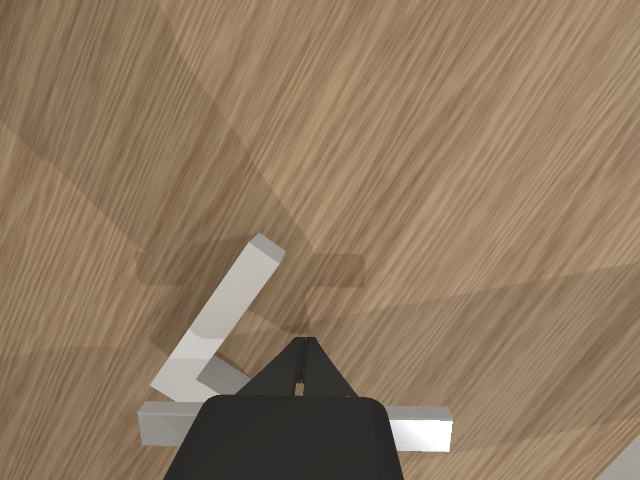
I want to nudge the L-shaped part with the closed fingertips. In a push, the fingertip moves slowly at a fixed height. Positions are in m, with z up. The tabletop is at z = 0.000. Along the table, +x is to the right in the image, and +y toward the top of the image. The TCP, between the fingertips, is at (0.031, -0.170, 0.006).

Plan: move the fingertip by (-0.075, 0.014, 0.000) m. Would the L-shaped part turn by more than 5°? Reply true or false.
true
